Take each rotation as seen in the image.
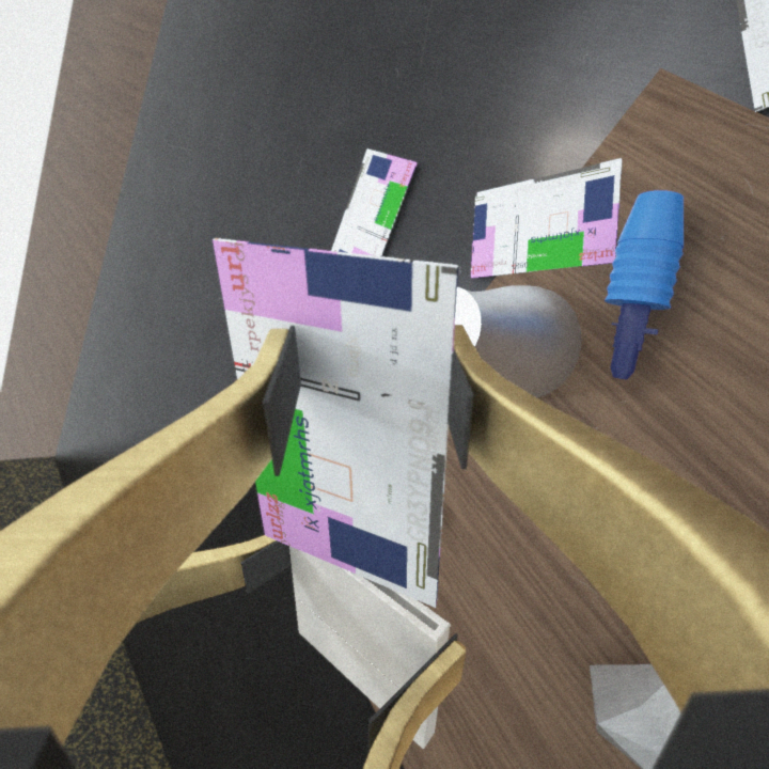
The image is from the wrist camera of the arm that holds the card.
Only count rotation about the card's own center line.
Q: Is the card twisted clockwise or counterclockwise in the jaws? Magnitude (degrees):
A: 29° clockwise

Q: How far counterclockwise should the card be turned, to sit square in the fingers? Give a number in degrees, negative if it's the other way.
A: 29
